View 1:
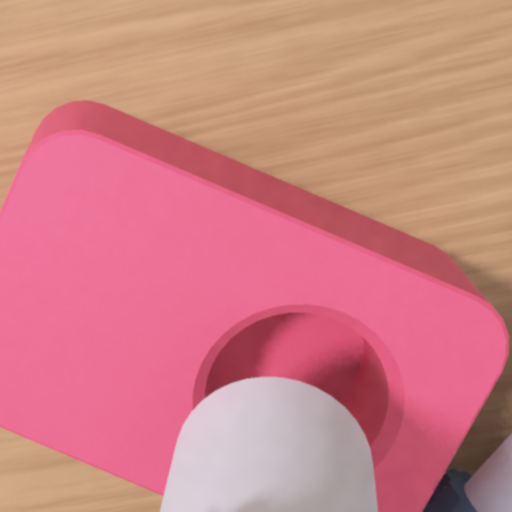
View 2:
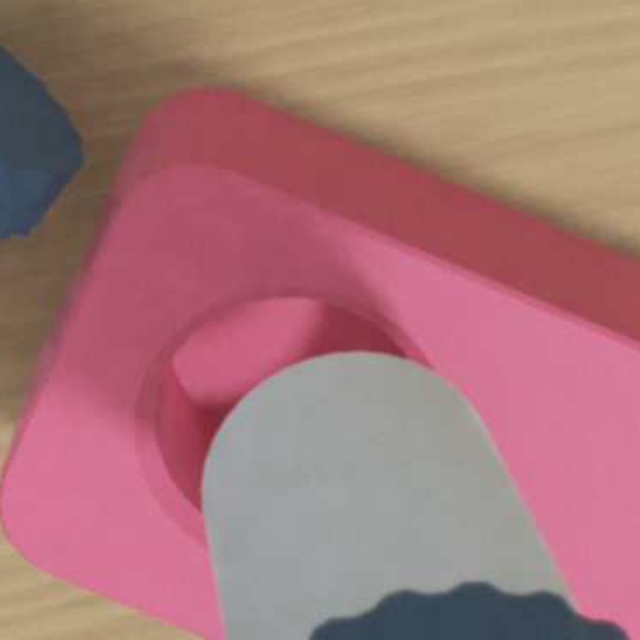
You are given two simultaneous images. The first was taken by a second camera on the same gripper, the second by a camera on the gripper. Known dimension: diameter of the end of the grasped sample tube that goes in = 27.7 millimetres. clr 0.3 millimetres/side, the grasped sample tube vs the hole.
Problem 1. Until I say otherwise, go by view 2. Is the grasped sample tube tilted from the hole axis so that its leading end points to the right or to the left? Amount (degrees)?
8° left
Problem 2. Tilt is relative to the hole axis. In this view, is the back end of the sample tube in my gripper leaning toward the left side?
No
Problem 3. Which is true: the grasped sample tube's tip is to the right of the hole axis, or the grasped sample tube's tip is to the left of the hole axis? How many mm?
5.4 mm right
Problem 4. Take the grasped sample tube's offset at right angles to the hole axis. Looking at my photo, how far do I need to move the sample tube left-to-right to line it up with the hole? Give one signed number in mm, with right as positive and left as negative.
-5.4 mm
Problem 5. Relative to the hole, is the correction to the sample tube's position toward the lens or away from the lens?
Away from the lens
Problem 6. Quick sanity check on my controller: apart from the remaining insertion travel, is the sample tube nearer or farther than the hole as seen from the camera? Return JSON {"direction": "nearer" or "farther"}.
{"direction": "nearer"}
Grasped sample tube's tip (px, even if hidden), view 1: (272, 464)
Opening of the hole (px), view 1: (297, 403)
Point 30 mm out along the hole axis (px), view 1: (325, 494)
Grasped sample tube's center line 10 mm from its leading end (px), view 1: (270, 497)
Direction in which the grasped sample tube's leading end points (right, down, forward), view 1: [0.22, -0.26, 0.94]
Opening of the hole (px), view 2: (290, 433)
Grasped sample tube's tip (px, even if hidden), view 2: (347, 483)
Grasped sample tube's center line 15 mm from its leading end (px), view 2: (375, 566)
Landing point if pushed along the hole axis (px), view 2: (343, 409)
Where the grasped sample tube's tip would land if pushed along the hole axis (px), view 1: (262, 419)
